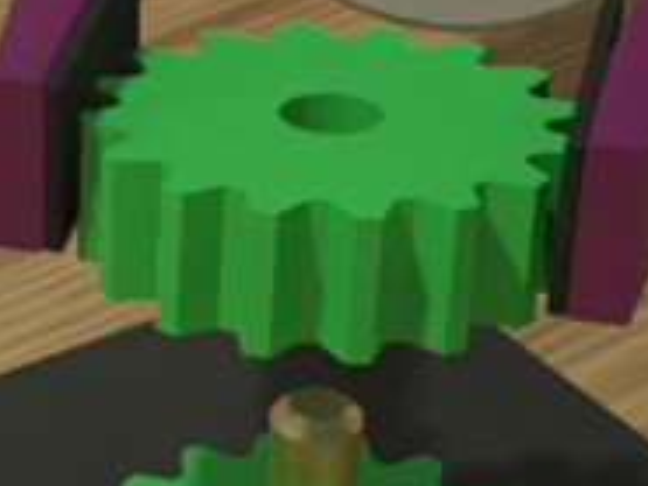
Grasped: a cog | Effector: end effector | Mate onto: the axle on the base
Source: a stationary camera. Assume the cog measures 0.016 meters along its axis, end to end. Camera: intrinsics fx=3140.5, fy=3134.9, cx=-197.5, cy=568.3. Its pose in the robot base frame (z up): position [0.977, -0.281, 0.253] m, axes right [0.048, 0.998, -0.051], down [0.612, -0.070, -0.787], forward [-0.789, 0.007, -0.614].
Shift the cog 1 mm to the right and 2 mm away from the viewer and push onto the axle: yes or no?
No. Tilt the cog's rear end 7 degrees toward the viewer, pivoting on its lower end. Then make that move, and guide it straight on.
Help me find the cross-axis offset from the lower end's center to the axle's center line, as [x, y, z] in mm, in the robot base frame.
[-2.0, 1.0, 0.0]
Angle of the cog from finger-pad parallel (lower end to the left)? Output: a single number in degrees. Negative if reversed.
0
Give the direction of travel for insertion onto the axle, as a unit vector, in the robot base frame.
[0.00, 0.00, -1.00]
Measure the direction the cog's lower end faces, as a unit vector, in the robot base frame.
[0.12, -0.03, -0.99]
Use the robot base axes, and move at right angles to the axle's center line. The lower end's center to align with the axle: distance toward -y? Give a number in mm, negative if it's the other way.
-1
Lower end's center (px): (321, 251)
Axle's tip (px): (317, 403)
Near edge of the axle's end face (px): (316, 420)
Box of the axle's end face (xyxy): [287, 386, 347, 420]
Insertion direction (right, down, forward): [0.05, 0.79, 0.61]
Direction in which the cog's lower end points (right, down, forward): [0.02, 0.86, 0.52]
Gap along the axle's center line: 22 mm
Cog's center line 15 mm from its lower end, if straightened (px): (328, 132)
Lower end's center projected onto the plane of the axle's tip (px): (311, 413)
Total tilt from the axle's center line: 7 degrees
